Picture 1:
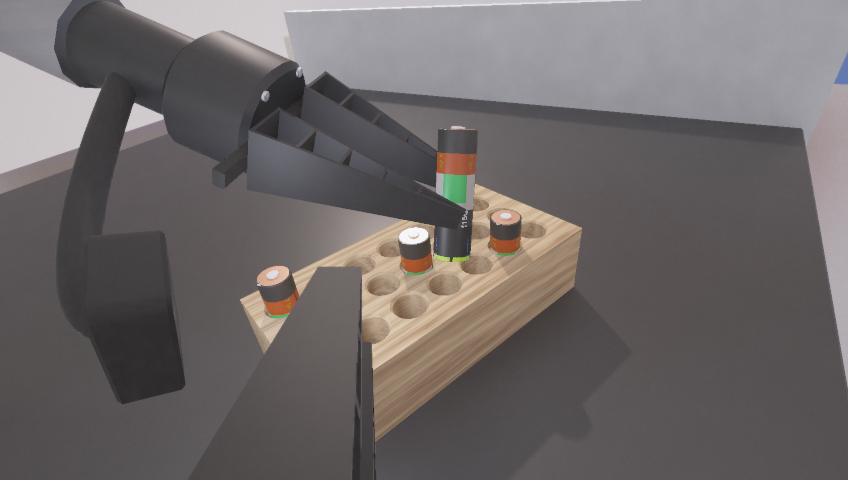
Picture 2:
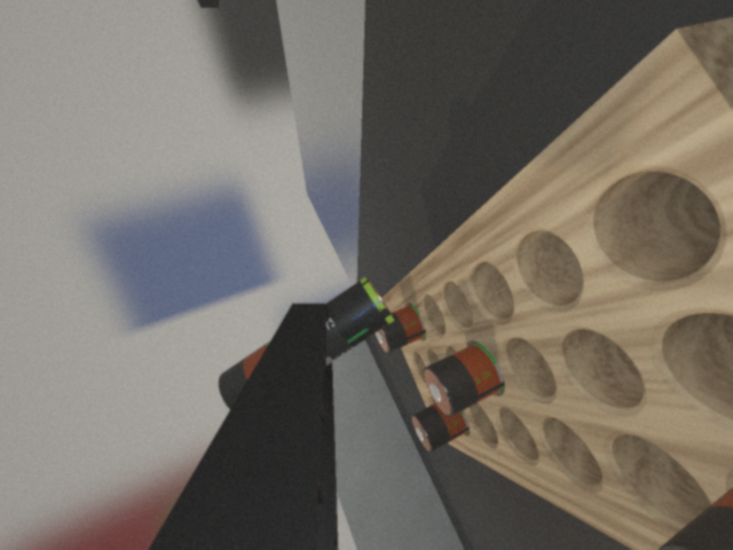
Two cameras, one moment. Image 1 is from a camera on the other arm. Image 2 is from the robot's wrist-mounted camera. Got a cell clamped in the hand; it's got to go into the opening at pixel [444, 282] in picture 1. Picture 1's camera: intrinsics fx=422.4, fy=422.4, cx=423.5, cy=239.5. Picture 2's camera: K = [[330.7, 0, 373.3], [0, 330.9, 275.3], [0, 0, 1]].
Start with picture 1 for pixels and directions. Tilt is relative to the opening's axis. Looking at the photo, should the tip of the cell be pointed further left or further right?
It should be pointed further right.
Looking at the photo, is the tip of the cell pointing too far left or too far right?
It's pointing too far left.
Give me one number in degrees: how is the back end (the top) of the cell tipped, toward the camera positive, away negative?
-19°
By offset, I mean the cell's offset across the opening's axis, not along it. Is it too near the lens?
Yes
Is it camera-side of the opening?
Yes.
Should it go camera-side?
No.
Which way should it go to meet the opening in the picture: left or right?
Left
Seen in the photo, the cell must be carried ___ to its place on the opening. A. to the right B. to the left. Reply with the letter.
B
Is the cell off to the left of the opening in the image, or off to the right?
It's off to the right.
